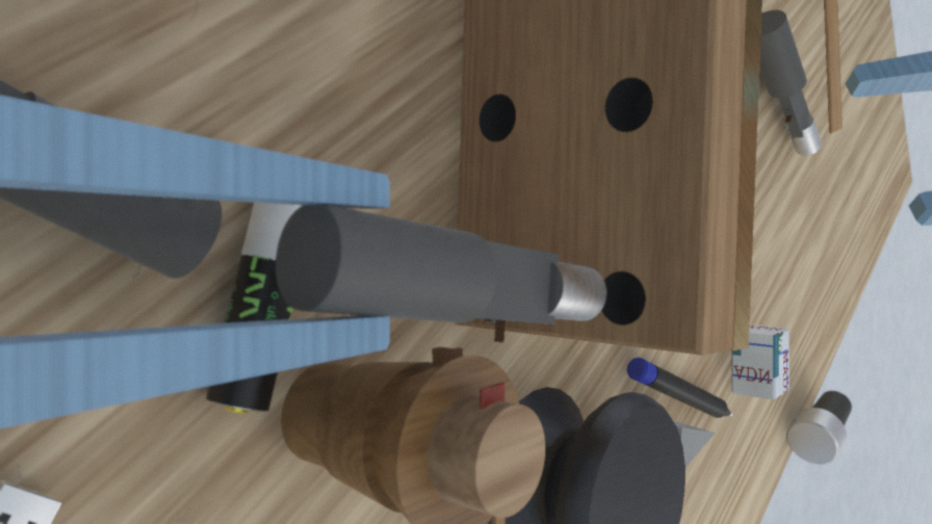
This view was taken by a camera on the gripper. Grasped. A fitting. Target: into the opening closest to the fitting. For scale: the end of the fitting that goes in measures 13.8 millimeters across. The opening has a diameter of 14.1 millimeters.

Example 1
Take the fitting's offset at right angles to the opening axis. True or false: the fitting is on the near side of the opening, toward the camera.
False

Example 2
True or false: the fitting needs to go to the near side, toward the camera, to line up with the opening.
True

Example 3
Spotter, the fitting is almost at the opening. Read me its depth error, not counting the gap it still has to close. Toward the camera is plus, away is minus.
-5 mm

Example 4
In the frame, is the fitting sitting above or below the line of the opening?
Above

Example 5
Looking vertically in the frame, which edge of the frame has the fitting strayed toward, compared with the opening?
The top edge

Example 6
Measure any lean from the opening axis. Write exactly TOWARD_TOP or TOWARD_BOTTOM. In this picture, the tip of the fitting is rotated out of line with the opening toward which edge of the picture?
TOWARD_BOTTOM
